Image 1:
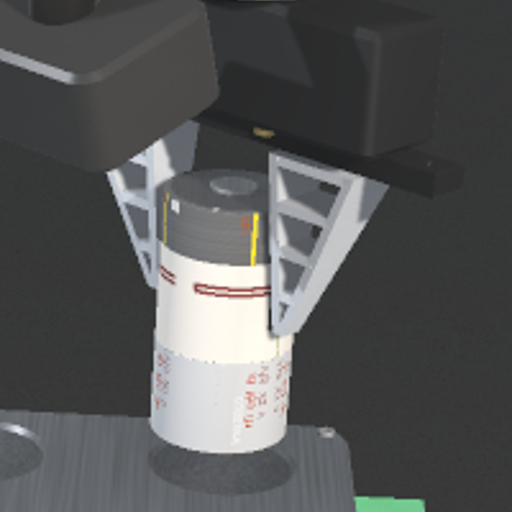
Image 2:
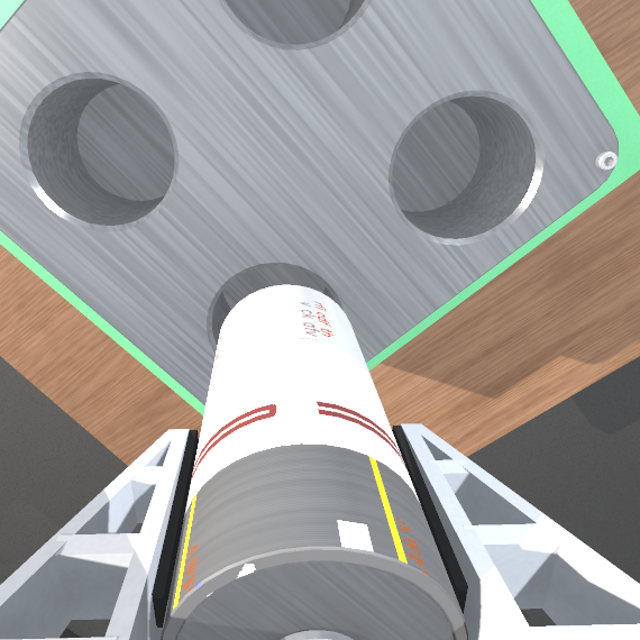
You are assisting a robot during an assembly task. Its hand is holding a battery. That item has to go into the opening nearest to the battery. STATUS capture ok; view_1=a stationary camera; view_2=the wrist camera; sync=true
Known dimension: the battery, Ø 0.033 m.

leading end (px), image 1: [218, 426]
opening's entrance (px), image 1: [222, 462]
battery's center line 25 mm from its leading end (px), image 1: [224, 331]
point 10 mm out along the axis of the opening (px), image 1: [224, 425]
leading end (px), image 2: [286, 346]
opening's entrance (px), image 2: [275, 327]
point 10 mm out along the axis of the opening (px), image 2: [276, 348]
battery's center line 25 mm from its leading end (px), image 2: [292, 419]
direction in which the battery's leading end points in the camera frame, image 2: [-0.01, -0.30, 0.95]
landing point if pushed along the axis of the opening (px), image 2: [284, 327]
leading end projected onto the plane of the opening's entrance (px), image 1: [215, 459]

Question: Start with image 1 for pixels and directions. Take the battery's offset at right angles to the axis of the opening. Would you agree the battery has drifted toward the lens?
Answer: No

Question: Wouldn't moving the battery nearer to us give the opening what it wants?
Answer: Yes

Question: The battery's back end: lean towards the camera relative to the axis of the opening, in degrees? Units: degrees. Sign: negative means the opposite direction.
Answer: 0

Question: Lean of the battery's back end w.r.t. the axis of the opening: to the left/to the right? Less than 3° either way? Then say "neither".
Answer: neither

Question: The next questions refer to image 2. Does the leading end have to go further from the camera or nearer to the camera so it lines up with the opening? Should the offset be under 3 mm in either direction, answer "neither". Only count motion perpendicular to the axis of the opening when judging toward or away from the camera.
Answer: neither
